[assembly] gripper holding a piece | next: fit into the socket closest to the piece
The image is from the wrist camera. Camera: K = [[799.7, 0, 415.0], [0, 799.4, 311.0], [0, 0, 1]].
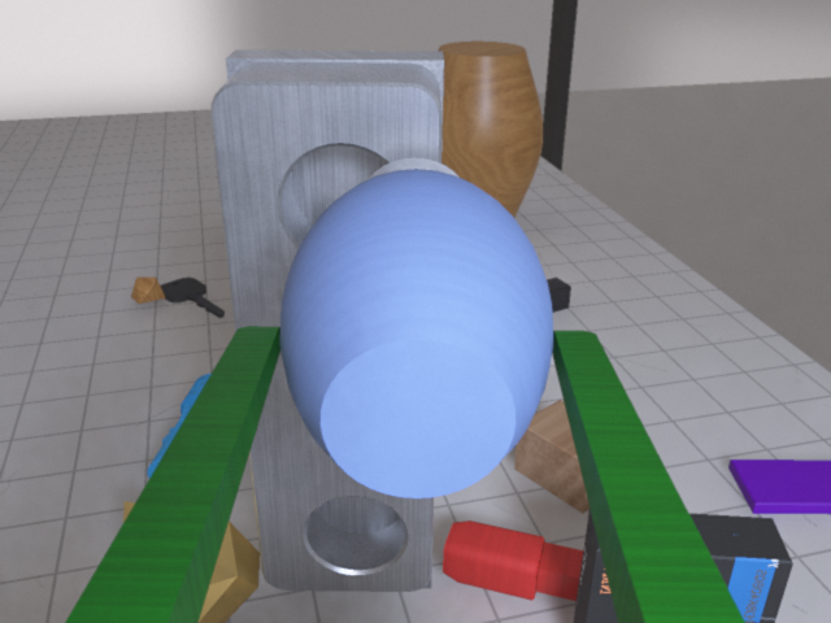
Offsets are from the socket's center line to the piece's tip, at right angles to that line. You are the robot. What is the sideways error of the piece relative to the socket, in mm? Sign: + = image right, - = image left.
+17.1 mm
